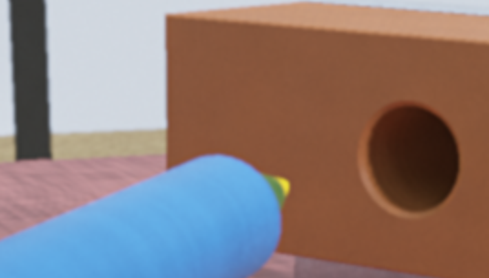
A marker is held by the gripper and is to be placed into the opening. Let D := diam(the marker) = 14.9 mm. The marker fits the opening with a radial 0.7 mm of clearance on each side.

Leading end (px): (283, 185)
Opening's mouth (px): (409, 160)
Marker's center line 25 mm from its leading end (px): (214, 222)
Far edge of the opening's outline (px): (364, 173)
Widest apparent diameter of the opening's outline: 109 px
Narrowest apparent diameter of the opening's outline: 94 px
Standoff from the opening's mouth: 36.6 mm
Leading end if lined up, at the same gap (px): (283, 197)
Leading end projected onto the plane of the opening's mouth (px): (409, 150)

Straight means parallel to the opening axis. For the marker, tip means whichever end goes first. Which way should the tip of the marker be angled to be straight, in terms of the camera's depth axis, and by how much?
Toward the camera, 11.8°

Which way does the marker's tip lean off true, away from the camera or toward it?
Away

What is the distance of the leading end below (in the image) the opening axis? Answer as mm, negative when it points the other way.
-1.4

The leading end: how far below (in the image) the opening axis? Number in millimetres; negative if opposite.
-1.4
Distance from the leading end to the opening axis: 1.5 mm
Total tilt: 12.6°
